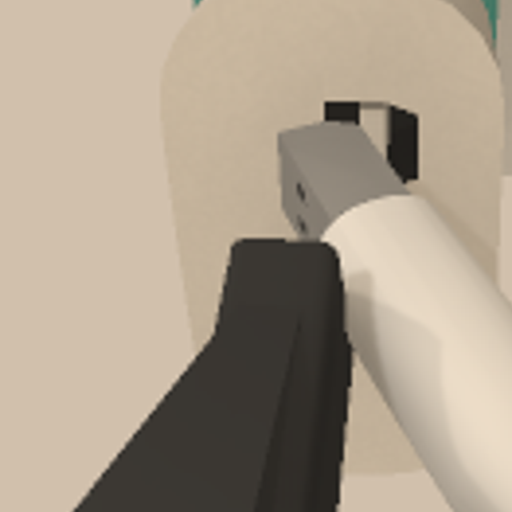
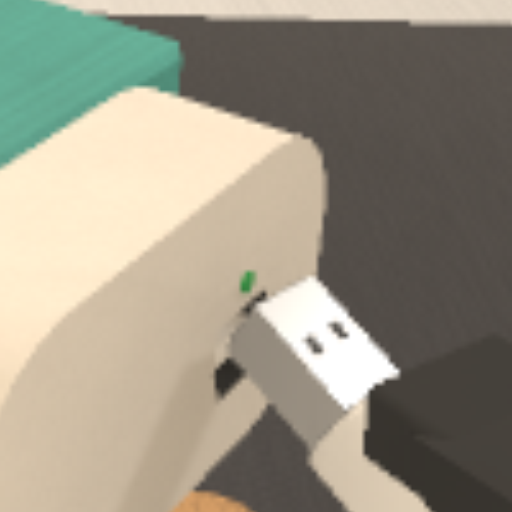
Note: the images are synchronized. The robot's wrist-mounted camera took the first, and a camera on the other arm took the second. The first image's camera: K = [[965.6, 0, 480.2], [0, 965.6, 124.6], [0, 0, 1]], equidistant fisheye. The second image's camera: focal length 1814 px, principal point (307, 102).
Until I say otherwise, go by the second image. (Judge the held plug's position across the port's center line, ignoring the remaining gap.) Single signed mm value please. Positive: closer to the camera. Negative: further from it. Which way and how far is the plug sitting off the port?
2.7
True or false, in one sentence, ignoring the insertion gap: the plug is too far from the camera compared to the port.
False, it is not too far from the camera.
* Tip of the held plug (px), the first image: (318, 159)
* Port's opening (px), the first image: (372, 147)
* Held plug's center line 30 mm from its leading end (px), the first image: (493, 417)
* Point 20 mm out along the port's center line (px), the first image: (359, 274)
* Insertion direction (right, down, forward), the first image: [-0.05, -0.41, 0.91]
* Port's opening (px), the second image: (238, 347)
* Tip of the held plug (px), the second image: (263, 313)
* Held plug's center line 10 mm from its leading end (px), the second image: (339, 400)
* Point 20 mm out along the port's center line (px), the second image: (445, 426)
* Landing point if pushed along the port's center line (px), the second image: (242, 305)
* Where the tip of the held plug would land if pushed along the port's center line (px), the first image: (321, 148)
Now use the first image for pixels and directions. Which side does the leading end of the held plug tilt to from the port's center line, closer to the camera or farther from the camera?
Closer
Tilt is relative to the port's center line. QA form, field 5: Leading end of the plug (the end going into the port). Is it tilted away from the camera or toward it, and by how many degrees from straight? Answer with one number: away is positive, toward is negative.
-6°
